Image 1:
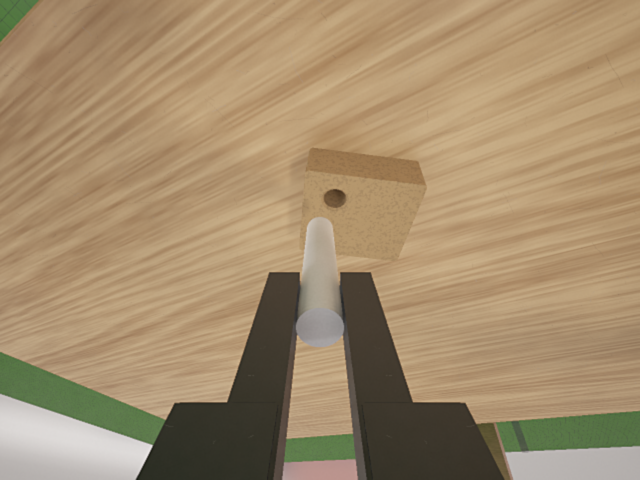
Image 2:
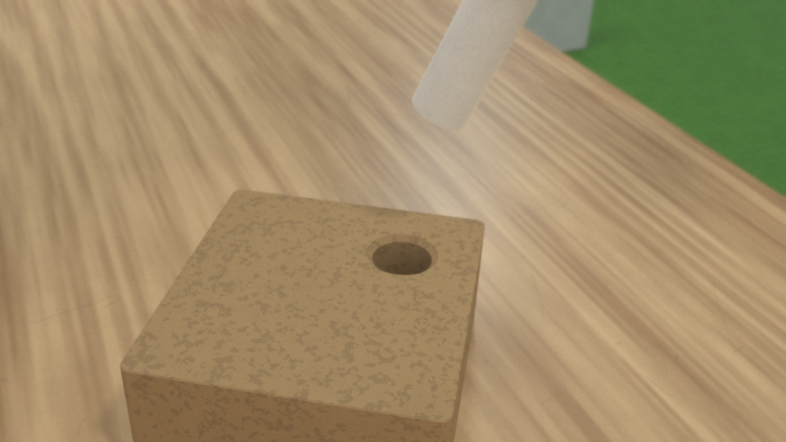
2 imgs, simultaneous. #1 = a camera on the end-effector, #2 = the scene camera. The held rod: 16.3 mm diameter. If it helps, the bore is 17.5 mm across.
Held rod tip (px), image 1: (319, 229)
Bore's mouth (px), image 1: (334, 200)
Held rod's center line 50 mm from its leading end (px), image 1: (319, 264)
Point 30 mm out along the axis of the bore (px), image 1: (333, 226)
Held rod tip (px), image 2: (439, 110)
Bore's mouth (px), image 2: (402, 253)
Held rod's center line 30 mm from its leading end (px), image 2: (490, 16)
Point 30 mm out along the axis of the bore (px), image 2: (407, 163)
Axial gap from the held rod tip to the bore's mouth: 42 mm
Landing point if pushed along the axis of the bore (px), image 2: (429, 239)
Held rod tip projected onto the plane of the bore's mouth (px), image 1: (323, 191)
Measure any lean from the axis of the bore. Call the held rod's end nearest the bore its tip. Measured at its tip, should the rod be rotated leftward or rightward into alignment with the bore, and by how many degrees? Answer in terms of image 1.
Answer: Rightward, 3°
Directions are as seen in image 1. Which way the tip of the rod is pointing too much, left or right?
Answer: It points too much to the left.
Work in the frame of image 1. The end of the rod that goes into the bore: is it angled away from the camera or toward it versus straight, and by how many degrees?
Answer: Away from the camera, 22°
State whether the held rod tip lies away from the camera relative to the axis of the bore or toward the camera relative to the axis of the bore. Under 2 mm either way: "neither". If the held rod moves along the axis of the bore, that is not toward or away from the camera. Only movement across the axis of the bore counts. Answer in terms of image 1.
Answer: Toward
